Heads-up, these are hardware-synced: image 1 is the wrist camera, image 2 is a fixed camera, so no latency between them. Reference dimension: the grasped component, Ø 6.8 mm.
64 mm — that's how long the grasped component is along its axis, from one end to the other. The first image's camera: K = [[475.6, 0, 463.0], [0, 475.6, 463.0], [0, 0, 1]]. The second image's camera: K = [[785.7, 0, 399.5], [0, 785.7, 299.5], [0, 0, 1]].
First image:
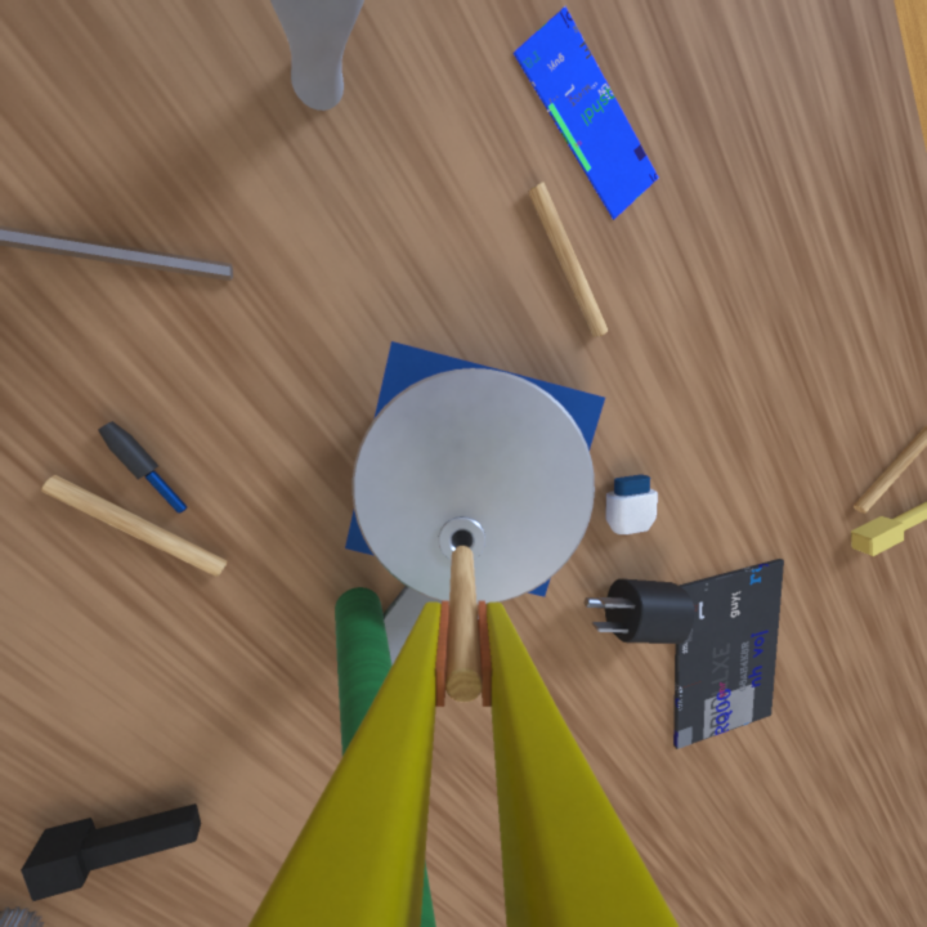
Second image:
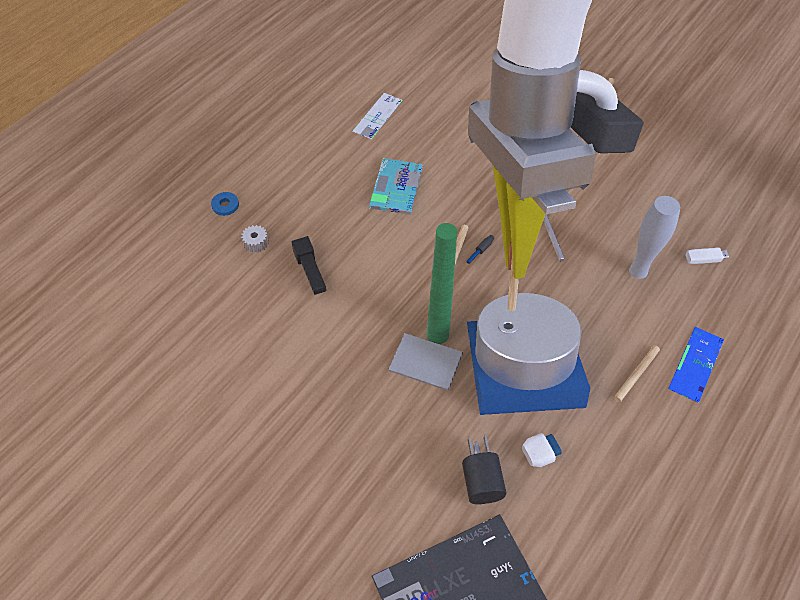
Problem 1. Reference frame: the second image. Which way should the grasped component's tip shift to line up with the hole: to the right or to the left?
left
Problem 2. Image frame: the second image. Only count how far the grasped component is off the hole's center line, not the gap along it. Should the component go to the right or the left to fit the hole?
It should go to the left.
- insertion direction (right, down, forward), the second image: [0.02, 0.76, 0.65]
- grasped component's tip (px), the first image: (462, 555)
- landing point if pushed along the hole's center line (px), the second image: (509, 325)
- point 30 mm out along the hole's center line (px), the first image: (461, 575)
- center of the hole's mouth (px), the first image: (462, 540)
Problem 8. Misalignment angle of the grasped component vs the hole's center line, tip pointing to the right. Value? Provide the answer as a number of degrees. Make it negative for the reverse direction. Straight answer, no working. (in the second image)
0
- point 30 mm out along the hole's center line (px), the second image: (511, 297)
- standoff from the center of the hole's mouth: 17.9 mm
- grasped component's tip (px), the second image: (511, 308)
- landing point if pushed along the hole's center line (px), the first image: (462, 537)
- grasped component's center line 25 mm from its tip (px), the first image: (462, 591)
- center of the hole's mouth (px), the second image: (508, 325)
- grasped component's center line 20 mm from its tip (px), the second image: (513, 289)
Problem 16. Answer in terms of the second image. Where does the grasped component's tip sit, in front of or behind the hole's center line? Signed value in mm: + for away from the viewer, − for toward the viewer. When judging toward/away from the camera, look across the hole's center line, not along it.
+0.5
